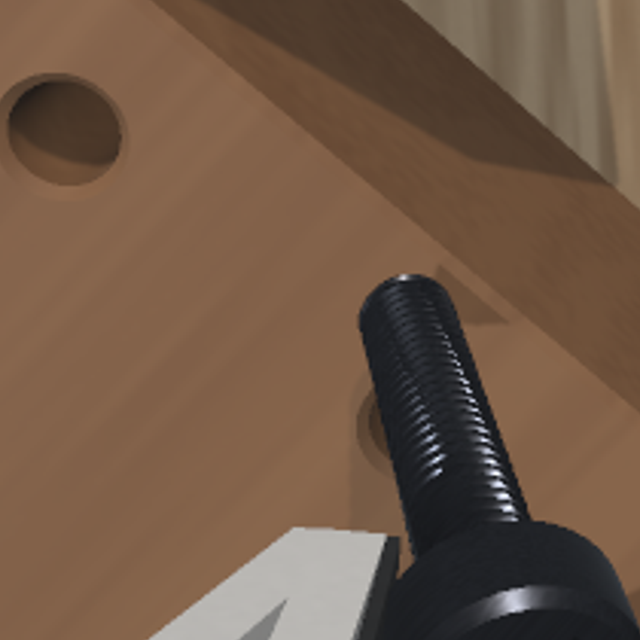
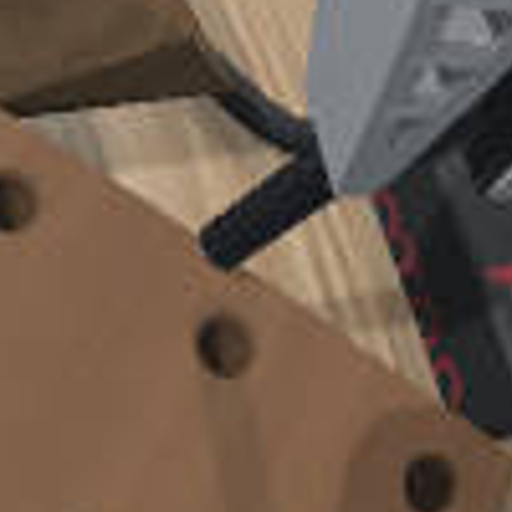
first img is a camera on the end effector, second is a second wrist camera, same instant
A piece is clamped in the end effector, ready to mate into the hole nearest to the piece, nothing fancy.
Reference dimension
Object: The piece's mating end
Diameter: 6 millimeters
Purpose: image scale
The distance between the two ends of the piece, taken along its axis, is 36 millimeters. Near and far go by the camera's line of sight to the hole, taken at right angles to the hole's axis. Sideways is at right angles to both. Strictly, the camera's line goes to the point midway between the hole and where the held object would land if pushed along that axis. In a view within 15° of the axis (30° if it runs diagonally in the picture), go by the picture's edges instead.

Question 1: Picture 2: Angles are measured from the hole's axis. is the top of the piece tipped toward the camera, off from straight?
no
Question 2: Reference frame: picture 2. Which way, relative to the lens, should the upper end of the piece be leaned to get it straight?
Toward the lens
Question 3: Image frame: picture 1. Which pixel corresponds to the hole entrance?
(420, 429)
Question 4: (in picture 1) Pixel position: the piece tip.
(406, 315)
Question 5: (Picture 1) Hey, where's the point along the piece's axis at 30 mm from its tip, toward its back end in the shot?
(495, 616)
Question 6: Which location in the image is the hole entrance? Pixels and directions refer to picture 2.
(229, 346)
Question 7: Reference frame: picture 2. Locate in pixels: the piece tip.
(218, 247)
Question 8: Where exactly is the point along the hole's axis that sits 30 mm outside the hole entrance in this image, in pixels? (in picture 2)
(350, 227)
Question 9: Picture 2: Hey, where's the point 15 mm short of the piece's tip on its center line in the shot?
(303, 186)
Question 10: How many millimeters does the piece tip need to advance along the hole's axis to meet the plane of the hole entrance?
4.1 mm
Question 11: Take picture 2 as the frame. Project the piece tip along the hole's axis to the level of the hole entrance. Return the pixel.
(205, 262)
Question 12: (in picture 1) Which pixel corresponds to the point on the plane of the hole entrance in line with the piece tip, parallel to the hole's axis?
(415, 287)
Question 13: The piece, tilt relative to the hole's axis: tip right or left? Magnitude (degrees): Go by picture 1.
Left, 15 degrees
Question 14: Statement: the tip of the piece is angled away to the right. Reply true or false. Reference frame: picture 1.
false
